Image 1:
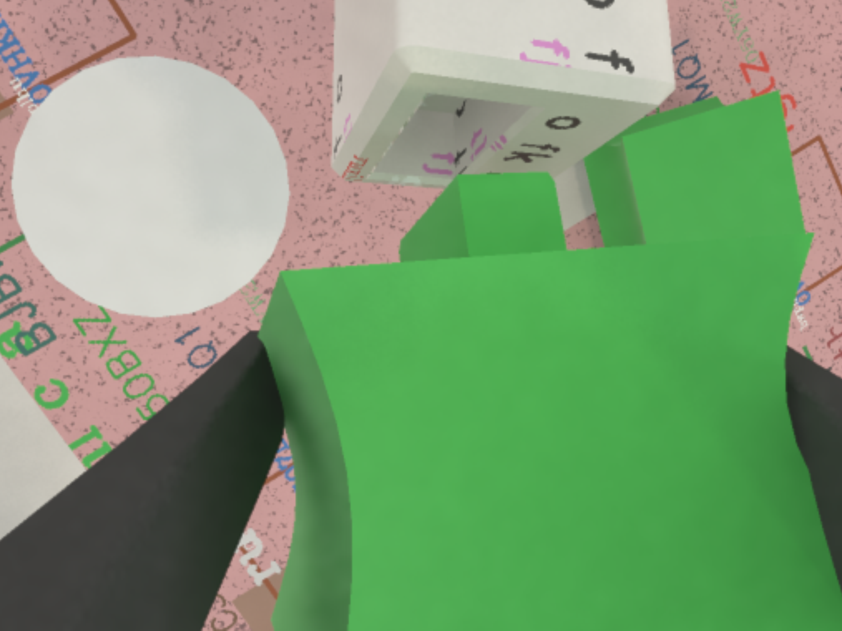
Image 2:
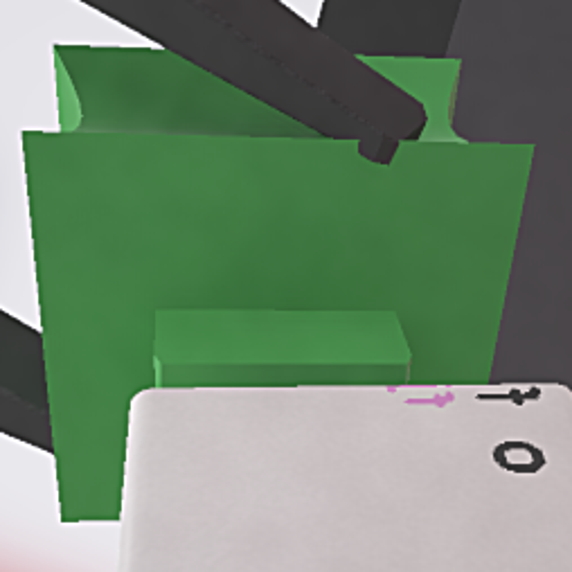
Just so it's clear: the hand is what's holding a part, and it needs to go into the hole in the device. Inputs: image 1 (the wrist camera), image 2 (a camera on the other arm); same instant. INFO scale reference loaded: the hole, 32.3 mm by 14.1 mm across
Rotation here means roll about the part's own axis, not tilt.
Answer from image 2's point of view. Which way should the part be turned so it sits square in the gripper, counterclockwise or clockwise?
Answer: clockwise
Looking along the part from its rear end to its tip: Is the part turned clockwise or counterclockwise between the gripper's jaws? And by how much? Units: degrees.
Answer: clockwise, 17°
